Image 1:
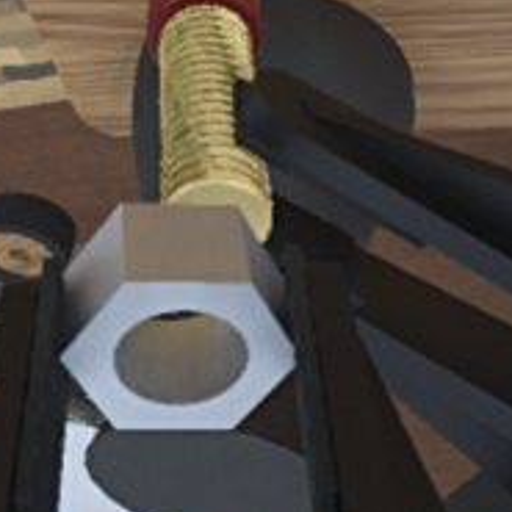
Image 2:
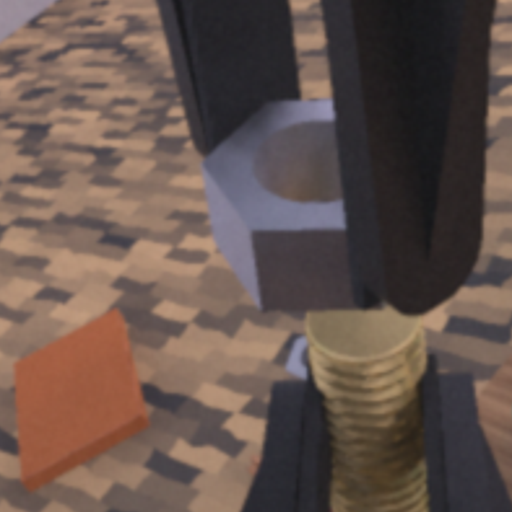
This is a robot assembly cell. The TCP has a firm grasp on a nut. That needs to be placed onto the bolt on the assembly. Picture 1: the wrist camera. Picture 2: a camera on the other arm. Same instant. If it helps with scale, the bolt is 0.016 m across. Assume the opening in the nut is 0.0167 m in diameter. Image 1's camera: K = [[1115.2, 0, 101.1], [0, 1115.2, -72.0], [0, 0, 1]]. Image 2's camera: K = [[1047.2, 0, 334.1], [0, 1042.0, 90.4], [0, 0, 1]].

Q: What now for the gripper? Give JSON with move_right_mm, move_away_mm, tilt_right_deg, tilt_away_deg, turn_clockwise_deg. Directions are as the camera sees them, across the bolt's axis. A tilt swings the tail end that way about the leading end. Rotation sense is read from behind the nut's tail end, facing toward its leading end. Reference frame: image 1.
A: {"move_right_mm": 6.3, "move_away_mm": -0.5, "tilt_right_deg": -4, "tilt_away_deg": 0, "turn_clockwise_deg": 0}
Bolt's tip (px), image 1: (216, 222)
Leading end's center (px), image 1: (172, 275)
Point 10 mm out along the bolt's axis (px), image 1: (220, 277)
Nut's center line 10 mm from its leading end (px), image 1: (178, 335)
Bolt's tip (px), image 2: (363, 316)
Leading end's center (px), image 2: (326, 240)
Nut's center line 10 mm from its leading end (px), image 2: (321, 181)
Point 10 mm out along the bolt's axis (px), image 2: (356, 258)
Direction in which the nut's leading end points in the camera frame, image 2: [0.06, 0.82, 0.57]
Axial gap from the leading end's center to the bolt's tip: 9 mm
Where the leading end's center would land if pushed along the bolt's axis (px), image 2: (333, 292)
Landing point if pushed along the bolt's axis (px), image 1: (171, 226)
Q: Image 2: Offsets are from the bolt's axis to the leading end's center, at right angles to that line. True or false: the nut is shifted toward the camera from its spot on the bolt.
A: False
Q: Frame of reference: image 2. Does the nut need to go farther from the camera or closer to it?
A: Closer to the camera, by 5 mm.
